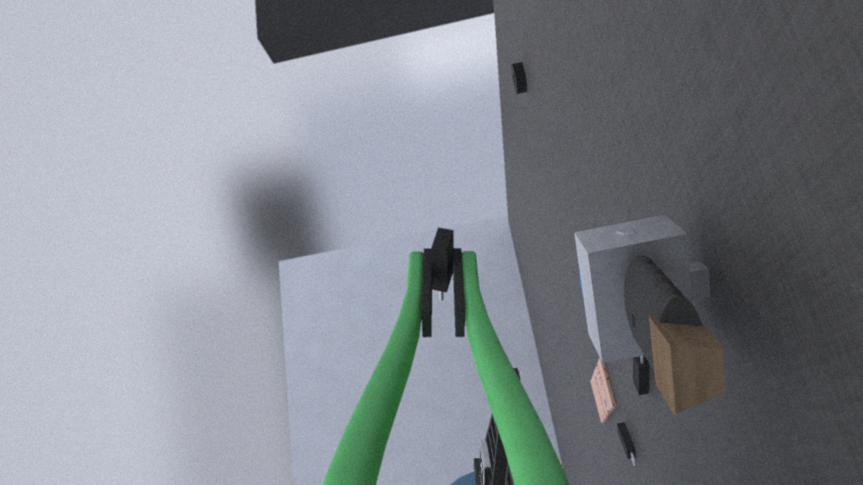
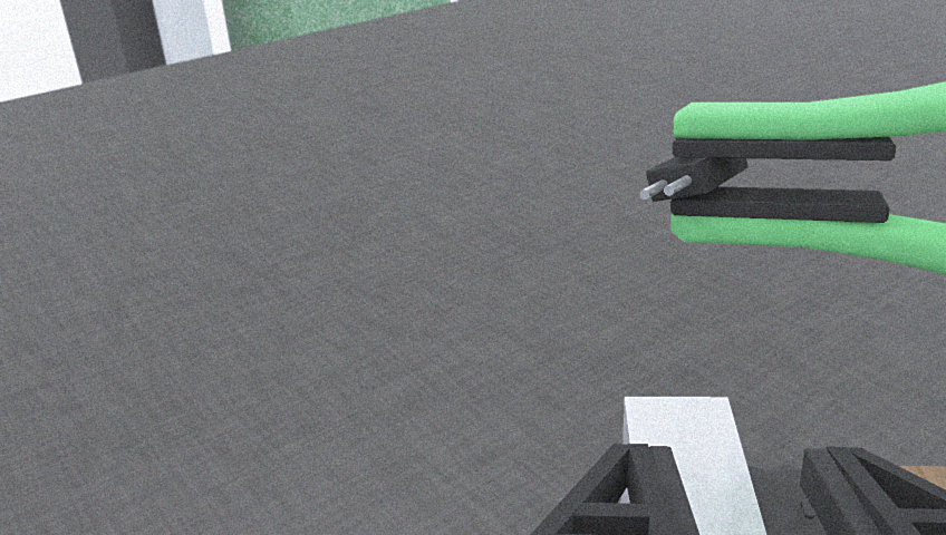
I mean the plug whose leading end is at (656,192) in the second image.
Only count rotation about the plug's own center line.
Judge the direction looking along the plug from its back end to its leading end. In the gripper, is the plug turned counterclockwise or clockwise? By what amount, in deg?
14 deg clockwise
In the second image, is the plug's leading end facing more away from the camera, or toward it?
toward
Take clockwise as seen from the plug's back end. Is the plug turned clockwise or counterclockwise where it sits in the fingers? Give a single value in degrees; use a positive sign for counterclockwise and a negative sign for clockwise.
-14
